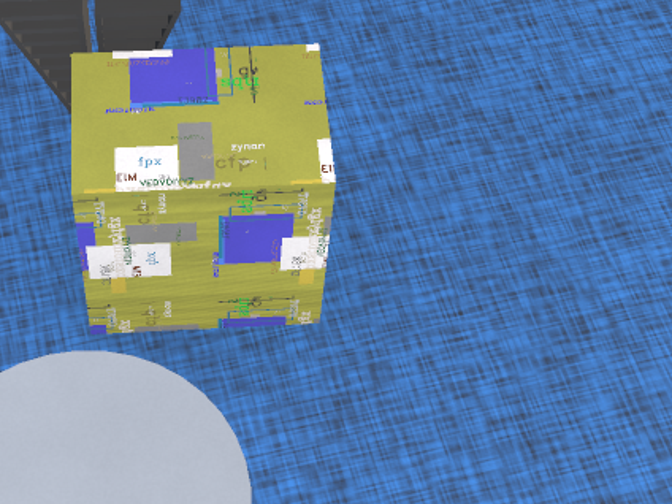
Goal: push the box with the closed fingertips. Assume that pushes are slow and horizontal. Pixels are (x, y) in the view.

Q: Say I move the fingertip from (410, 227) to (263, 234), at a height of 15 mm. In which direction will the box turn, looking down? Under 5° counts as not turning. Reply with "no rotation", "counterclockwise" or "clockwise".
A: no rotation

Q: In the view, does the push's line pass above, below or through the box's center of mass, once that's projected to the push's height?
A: Through it

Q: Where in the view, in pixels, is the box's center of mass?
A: (200, 194)

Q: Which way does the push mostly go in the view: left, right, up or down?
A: left
